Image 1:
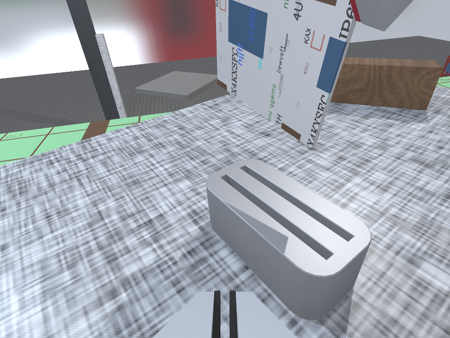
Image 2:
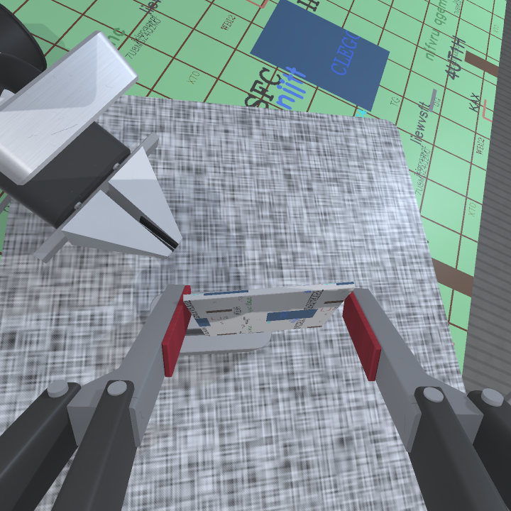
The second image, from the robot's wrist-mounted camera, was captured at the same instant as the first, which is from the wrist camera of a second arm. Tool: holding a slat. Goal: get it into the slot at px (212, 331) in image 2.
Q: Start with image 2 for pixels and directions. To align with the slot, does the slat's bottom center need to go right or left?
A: Left

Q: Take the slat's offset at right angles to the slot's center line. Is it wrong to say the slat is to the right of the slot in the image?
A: No

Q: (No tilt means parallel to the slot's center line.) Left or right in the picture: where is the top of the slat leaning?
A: Left

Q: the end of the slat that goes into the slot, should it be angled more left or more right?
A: left

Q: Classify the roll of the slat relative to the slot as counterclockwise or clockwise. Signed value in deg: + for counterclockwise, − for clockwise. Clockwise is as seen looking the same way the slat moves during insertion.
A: 0

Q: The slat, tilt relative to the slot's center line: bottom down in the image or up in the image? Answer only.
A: Down

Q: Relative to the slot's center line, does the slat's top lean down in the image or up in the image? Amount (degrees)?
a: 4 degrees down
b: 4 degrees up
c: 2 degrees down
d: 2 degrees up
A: b

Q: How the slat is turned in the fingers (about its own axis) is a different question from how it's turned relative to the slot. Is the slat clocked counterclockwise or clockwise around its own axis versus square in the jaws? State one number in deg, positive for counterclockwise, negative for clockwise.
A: 6

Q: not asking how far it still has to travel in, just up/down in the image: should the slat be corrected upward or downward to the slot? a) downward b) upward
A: b

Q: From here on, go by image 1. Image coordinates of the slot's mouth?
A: (287, 195)

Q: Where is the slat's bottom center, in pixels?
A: (259, 111)

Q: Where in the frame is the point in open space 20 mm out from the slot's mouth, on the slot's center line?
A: (290, 161)

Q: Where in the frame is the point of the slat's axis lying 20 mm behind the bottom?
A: (264, 71)

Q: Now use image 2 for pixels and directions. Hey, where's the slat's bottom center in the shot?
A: (263, 329)

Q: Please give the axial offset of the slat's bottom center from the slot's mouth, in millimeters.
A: 34.1

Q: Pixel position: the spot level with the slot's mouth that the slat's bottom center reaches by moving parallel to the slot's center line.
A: (251, 336)

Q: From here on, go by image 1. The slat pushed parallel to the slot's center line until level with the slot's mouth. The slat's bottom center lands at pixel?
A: (258, 169)

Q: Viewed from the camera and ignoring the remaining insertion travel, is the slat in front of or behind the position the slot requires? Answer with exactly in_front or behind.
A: behind
